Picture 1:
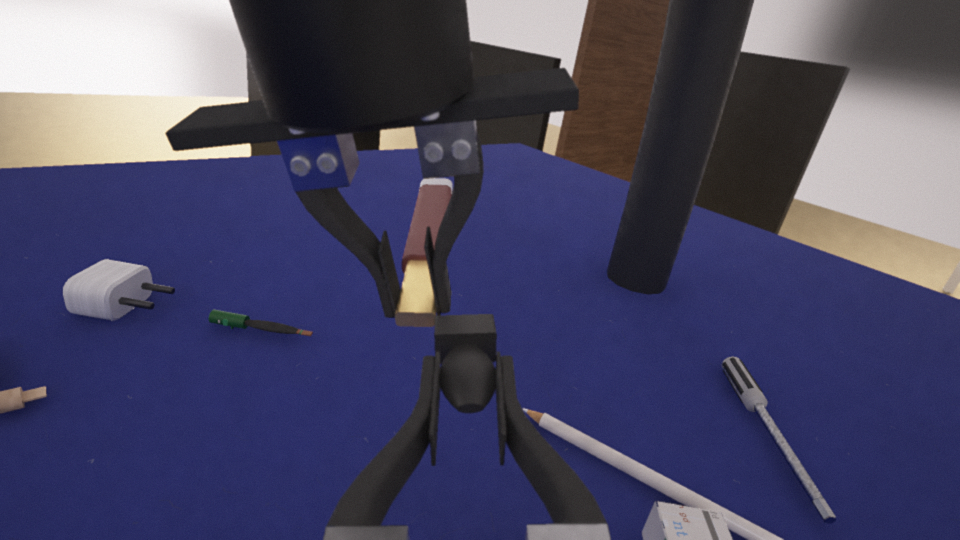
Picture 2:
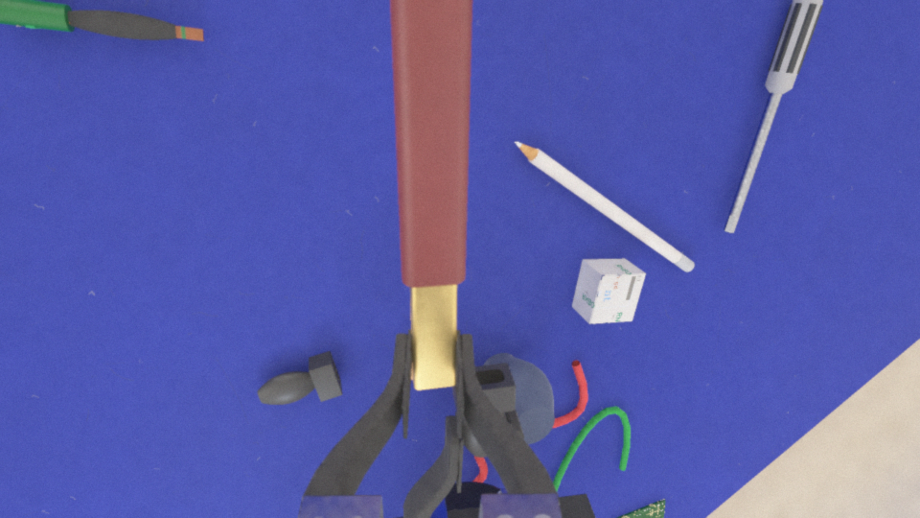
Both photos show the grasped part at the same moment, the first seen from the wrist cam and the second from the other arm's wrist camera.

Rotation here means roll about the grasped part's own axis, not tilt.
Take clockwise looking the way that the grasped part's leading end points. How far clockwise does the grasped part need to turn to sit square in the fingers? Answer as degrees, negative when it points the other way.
0.0

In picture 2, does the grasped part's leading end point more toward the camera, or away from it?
Toward

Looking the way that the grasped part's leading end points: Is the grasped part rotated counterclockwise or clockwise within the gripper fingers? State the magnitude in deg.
0.0 degrees
